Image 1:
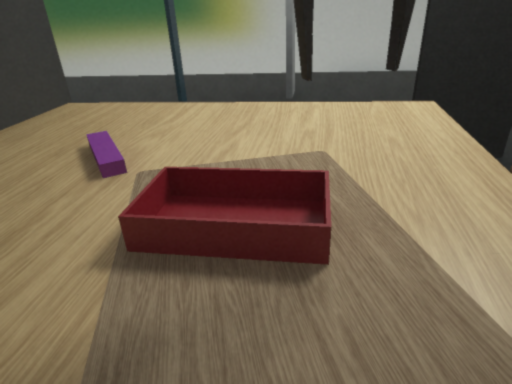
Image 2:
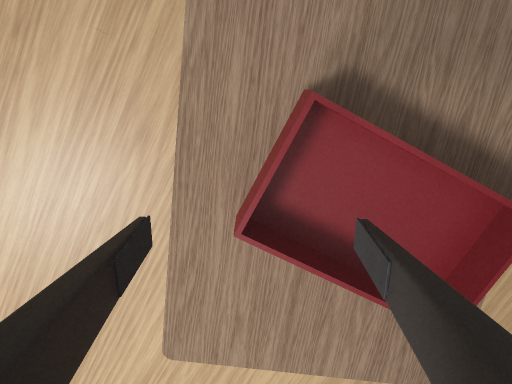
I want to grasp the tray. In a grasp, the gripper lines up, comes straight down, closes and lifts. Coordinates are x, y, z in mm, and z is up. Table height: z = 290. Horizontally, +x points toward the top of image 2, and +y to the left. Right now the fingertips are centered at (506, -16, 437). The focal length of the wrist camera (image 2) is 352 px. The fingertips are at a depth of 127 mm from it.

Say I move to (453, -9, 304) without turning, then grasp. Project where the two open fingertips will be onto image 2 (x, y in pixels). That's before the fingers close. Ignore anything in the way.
(196, 222) and (292, 224)

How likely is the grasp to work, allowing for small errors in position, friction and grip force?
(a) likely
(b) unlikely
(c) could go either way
a
